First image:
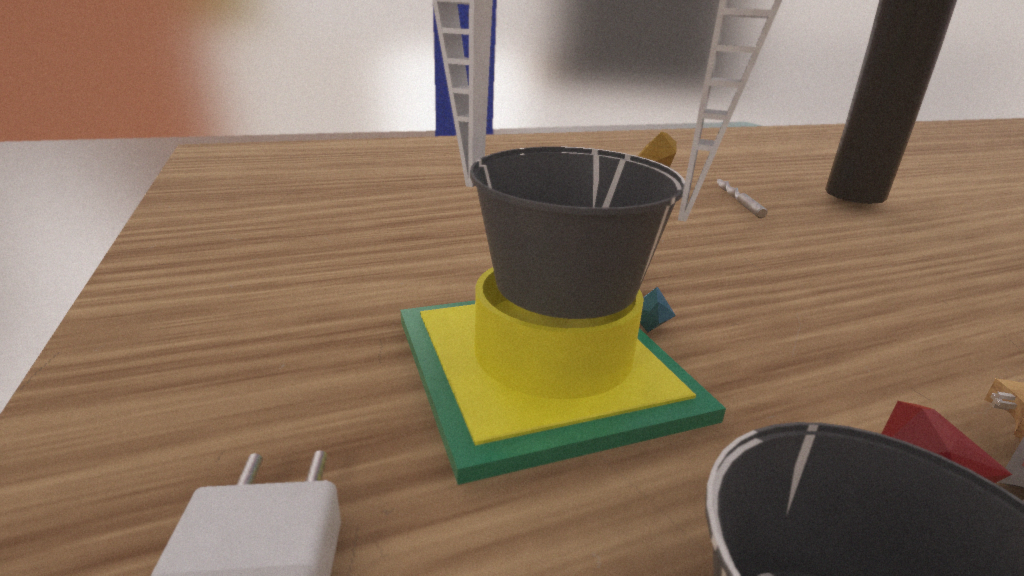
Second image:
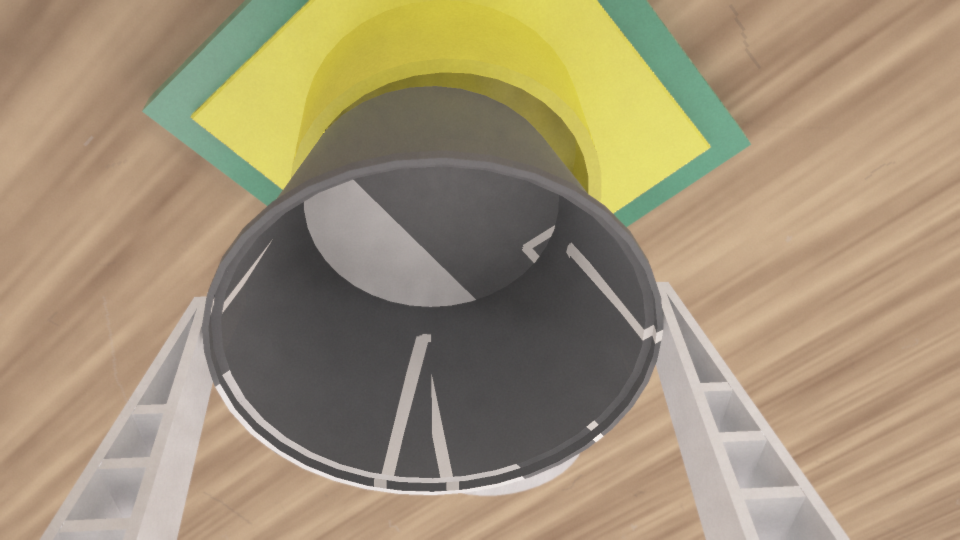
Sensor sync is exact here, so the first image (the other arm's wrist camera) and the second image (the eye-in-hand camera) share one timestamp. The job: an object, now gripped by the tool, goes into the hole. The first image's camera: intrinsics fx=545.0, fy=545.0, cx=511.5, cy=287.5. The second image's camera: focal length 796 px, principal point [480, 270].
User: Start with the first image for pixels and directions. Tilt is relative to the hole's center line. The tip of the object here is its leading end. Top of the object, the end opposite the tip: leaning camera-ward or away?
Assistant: Camera-ward
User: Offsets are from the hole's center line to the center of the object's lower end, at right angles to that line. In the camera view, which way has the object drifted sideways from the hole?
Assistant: To the right
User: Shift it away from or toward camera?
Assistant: Away
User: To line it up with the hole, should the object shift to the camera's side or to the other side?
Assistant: the other side
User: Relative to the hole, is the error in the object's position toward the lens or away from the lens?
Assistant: Toward the lens
